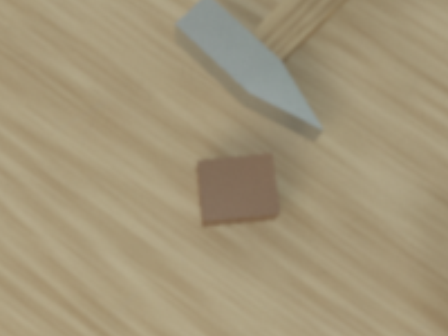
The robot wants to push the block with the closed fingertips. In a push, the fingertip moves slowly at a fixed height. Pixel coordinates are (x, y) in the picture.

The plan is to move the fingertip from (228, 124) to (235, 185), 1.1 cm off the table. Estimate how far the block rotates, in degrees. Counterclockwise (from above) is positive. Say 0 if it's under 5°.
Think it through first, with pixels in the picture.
In the picture, it goes mostly down.
The center of mass is at (236, 191).
The push's line passes through the center of mass.
Pushing down, through the center of mass, slides it with almost no turn.
Answer: 0
